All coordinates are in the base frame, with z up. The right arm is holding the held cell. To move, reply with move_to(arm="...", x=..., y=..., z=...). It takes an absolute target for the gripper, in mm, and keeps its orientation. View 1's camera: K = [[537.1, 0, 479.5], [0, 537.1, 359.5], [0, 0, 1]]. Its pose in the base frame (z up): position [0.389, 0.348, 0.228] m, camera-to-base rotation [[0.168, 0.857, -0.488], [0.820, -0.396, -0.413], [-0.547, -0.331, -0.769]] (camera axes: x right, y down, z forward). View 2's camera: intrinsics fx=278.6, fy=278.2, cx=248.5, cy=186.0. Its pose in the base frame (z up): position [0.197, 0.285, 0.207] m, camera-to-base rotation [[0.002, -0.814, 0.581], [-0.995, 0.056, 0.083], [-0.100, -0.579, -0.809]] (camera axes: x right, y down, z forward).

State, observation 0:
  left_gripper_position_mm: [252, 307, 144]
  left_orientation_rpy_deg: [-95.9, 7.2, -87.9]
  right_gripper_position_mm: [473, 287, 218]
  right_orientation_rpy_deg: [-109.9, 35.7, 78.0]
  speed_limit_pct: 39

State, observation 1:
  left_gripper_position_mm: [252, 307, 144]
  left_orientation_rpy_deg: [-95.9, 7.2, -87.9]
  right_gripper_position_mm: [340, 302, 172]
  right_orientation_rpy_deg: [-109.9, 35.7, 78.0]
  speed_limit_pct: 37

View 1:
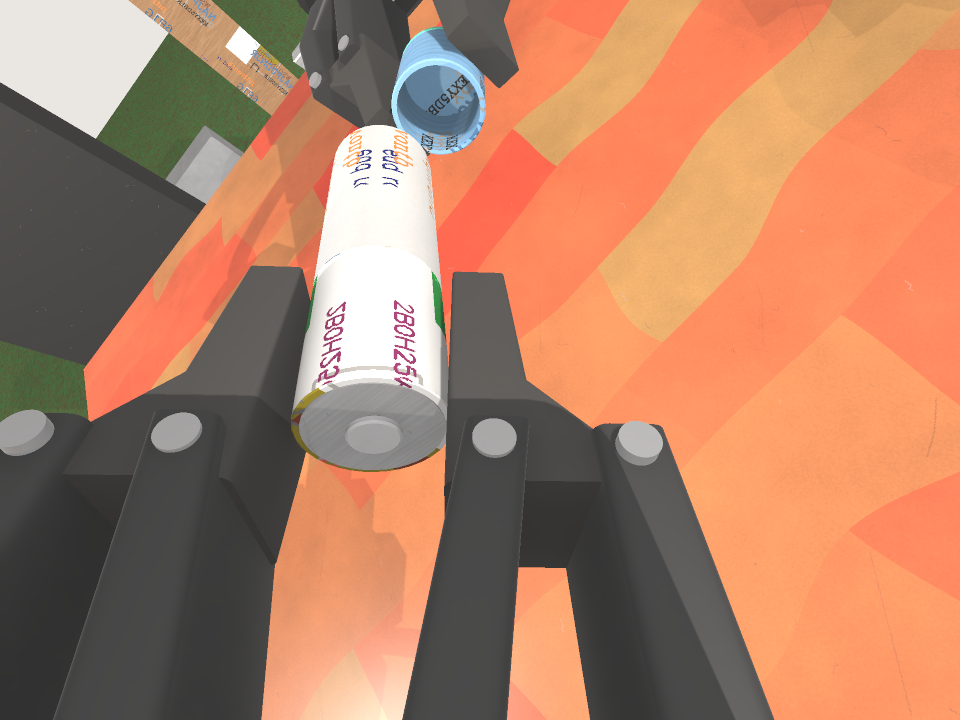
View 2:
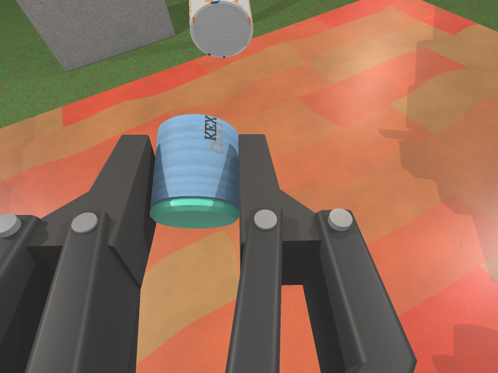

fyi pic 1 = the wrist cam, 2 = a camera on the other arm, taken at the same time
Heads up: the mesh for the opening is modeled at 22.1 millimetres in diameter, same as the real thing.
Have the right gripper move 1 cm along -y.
move_to(arm="right", x=340, y=292, z=172)
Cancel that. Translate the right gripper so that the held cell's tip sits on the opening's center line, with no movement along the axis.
move_to(arm="right", x=342, y=310, z=166)
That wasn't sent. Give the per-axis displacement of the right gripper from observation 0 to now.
[-133, 15, -46]
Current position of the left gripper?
[252, 307, 144]
